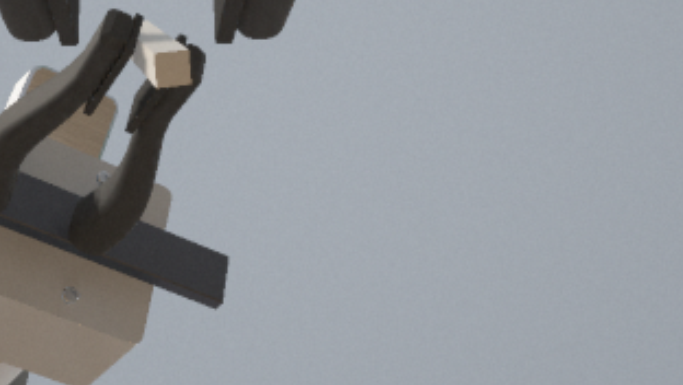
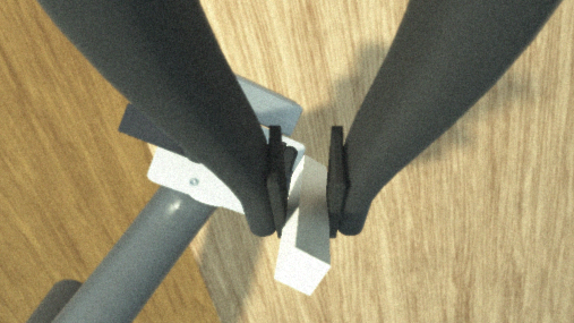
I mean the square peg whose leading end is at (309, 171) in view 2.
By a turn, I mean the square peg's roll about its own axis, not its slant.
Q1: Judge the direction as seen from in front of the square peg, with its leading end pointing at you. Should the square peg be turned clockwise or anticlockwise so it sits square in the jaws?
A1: clockwise
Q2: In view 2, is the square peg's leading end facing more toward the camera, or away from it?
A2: away
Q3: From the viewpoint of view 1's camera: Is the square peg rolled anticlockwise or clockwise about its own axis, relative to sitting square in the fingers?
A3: anticlockwise
